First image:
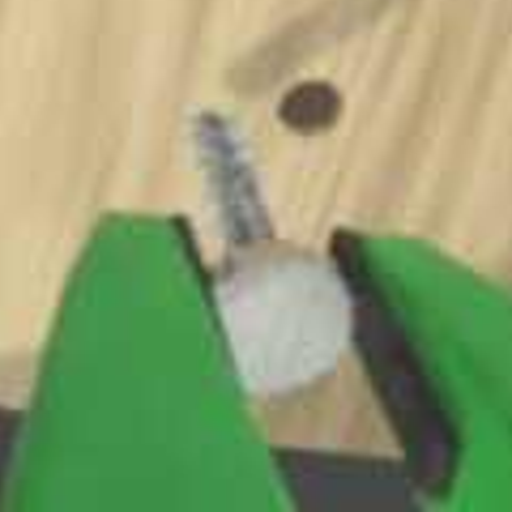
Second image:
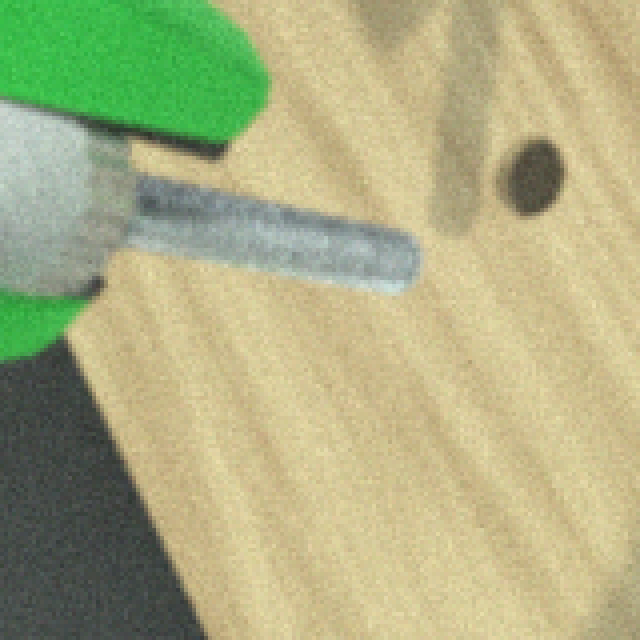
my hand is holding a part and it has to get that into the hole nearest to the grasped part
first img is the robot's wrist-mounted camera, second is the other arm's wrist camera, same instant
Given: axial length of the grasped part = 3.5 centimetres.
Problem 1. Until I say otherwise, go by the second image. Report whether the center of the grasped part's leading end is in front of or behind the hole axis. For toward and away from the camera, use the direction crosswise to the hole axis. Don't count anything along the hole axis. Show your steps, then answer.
The second image: tip at (399, 262), hole at (529, 176)
The first image: tip at (213, 130), hole at (310, 108)
Let g be the gap along the axis, d the offset away from the second image's camera, and s the offset downward in the second image
s ≈ 8.3 mm
In the second image it looks 7.9 mm out along the axis: 0.56 g + 0.83 d - 0.05 s = 7.9
In the first image it looks -1.4 mm out along the axis: 0.49 g - 0.86 d + 0.12 s = -1.4
Solving: g = 5.8 mm, d = 6.1 mm
=> behind

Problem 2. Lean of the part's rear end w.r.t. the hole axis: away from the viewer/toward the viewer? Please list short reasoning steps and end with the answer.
If it were straight, the part would be seen about 38° from end-on
It's seen about 40° from end-on
Its rear end leans 40 - 38 = 2° away from the viewer, so its tip points toward the viewer
=> away

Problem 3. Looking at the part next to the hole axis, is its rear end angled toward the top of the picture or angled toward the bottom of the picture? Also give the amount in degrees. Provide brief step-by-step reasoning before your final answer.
Tip at (399, 262)
30 mm back along its center line: (83, 200)
If it were straight, that would be at (93, 217)
The difference has a component of 14.4 px toward the top of the picture
At about 16.62 px/mm, that's 14.4 / 16.62 = 0.9 mm
Its rear end leans asin(0.9 / 30) = 2° that way, so its tip points toward the bottom of the picture
=> up, 2 degrees

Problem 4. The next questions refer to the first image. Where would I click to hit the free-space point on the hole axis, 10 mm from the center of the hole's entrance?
(329, 158)

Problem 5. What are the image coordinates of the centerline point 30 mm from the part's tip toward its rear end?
(264, 295)

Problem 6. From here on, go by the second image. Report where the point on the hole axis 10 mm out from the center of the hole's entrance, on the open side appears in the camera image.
(452, 157)

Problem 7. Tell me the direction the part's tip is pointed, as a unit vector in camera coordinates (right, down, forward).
[0.50, 0.10, 0.86]

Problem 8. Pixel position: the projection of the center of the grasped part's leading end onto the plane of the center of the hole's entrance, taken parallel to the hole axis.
(445, 269)

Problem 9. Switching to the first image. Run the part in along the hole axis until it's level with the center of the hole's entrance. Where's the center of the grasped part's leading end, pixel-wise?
(205, 102)
